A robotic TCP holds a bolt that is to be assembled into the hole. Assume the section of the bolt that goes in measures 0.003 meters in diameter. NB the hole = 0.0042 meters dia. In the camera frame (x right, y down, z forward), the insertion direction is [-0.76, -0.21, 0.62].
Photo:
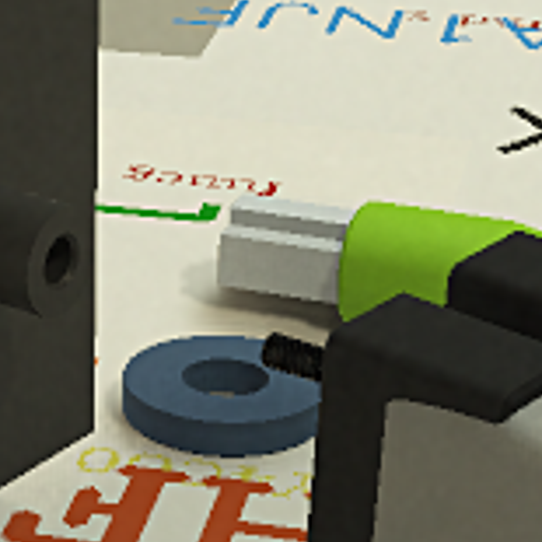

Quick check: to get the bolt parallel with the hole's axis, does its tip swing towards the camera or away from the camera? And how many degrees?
Unclear from this view: probably between 22.0° towards and 6.0° away. I'd look again from closer, or from another side.
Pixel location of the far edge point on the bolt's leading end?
(278, 351)
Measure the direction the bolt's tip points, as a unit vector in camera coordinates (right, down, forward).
[-0.76, -0.21, 0.62]
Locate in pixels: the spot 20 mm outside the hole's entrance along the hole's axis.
(262, 320)
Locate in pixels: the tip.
(269, 349)
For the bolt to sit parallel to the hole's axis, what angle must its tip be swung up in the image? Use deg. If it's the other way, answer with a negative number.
-0.2
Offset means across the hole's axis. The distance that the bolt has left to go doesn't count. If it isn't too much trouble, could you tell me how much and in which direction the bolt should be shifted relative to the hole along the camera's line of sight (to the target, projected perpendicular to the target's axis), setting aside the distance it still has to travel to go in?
1 mm toward the camera
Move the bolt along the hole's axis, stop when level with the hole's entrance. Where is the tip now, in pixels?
(61, 287)
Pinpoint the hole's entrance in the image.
(61, 261)
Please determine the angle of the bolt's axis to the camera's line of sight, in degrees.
62.0
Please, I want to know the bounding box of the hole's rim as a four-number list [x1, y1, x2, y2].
[47, 238, 75, 285]
